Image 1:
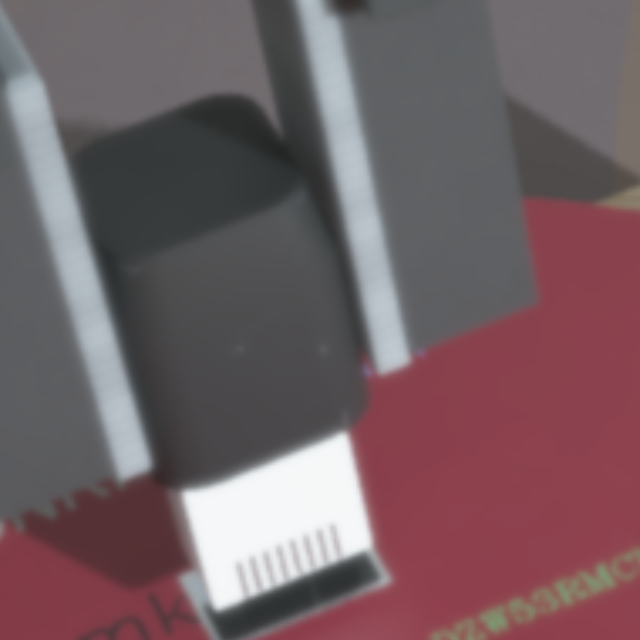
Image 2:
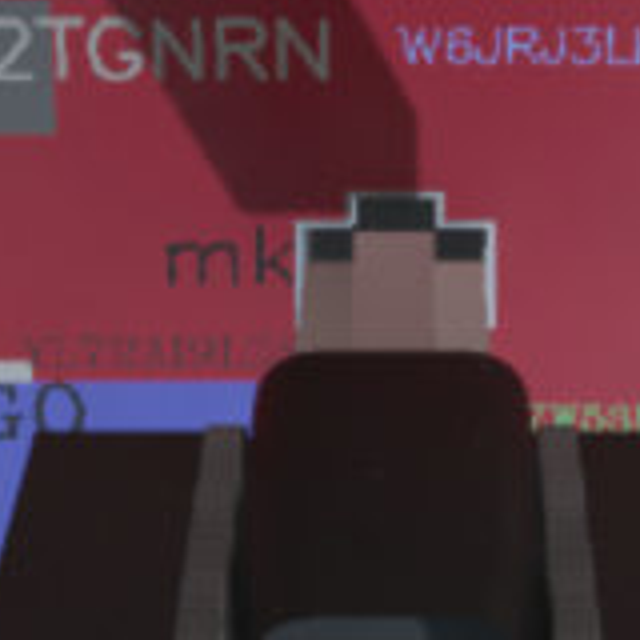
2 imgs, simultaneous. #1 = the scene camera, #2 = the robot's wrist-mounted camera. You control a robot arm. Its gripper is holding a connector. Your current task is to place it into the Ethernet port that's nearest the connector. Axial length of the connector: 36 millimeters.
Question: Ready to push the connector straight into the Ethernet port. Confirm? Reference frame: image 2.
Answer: Yes. It's lined up and straight, so push it straight in.
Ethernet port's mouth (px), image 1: [284, 579]
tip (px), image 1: [277, 548]
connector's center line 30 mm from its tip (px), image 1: [197, 237]
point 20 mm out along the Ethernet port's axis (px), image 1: [233, 381]
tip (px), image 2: [394, 304]
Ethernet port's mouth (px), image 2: [394, 274]
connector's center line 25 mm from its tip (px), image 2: [390, 572]
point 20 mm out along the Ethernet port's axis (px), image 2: [391, 469]
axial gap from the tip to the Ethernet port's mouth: 3.4 mm
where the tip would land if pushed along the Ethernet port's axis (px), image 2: [394, 276]
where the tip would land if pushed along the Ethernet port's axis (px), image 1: [285, 580]
